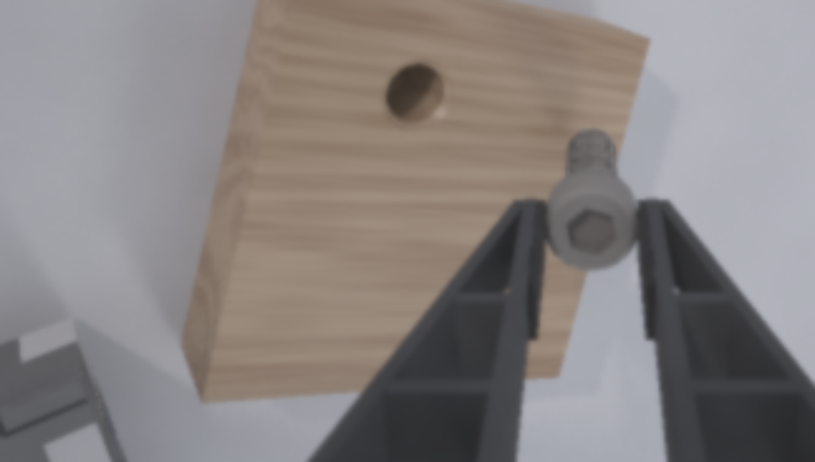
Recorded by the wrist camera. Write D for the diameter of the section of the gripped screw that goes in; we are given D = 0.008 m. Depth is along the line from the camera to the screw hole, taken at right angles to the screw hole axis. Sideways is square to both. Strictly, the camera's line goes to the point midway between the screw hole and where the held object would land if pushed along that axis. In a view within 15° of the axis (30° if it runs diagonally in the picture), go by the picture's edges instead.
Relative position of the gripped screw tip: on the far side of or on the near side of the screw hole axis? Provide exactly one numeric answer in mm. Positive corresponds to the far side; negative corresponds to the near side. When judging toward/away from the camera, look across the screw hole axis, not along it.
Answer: 29.1

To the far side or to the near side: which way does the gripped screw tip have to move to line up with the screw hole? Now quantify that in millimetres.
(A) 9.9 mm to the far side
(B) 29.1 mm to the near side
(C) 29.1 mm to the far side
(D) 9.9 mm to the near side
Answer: B

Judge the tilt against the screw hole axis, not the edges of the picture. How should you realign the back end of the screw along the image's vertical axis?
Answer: Tilt it up

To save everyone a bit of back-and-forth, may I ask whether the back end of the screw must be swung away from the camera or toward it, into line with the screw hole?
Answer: Away

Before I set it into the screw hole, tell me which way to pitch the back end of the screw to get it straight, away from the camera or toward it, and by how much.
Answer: Away from the camera by 26°
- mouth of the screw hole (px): (418, 95)
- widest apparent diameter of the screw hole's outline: 63 px
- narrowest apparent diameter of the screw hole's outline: 55 px
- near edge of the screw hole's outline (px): (394, 80)
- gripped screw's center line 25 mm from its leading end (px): (591, 222)
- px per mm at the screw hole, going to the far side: 6.1
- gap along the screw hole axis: 4.3 mm
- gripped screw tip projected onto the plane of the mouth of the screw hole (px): (577, 141)
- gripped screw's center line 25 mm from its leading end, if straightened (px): (689, 208)
